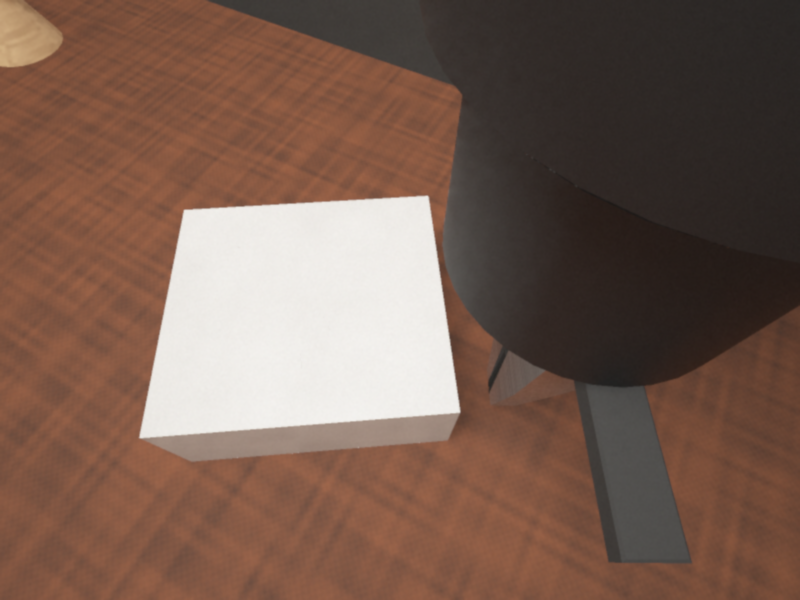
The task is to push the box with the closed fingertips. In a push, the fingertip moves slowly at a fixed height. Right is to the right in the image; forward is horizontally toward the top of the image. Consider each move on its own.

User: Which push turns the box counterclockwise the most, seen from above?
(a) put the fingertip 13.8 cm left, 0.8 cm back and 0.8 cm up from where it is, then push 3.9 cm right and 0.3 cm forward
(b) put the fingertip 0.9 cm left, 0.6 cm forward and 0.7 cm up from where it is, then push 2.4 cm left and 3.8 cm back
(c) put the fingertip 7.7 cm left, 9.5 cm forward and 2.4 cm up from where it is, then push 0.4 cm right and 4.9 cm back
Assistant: (a)

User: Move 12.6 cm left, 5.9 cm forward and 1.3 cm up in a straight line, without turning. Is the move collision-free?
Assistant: No
